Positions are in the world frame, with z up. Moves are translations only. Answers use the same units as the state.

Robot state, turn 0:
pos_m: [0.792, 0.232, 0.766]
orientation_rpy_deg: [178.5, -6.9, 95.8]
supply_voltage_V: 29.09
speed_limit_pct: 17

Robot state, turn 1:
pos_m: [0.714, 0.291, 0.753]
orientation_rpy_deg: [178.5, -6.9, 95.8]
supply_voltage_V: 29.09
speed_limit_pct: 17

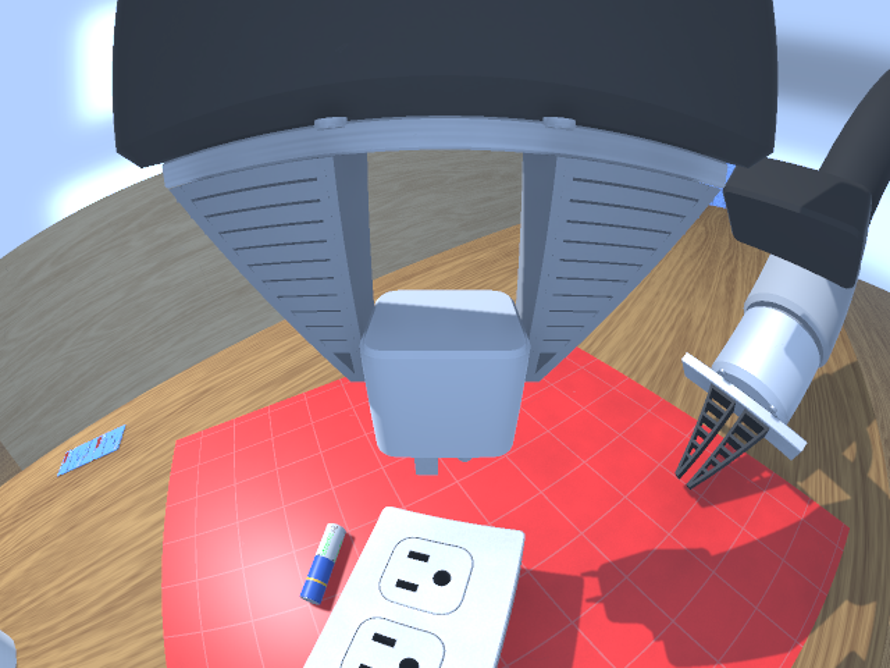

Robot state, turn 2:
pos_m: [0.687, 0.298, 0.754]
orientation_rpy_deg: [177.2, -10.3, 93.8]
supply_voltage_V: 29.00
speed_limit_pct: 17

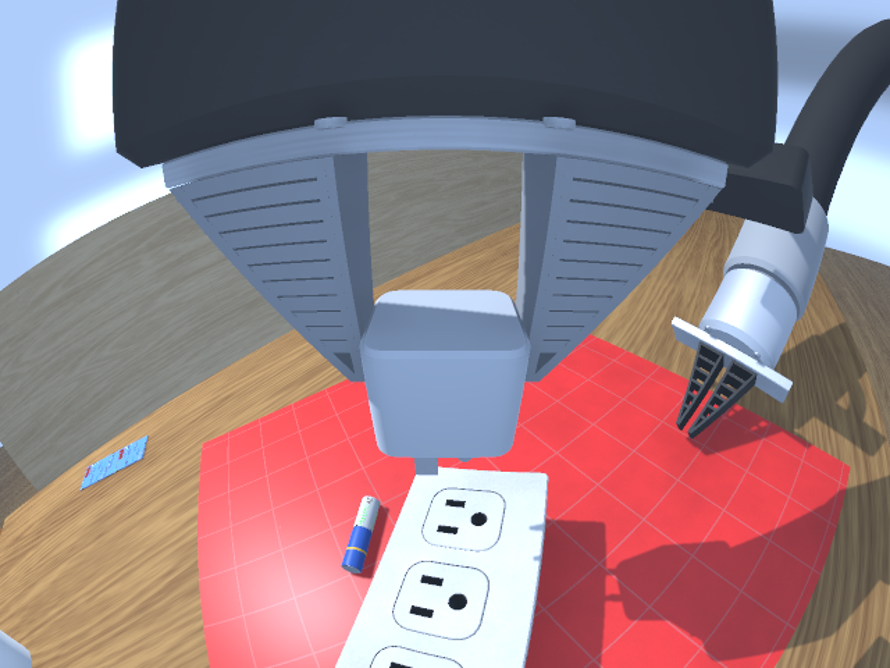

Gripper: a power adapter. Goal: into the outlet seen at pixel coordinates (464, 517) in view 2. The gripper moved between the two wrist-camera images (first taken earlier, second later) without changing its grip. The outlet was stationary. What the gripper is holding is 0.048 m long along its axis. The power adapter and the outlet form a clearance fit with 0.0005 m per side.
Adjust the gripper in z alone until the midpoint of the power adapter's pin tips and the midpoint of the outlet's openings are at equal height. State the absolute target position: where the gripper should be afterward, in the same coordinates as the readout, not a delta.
[0.687, 0.298, 0.711]
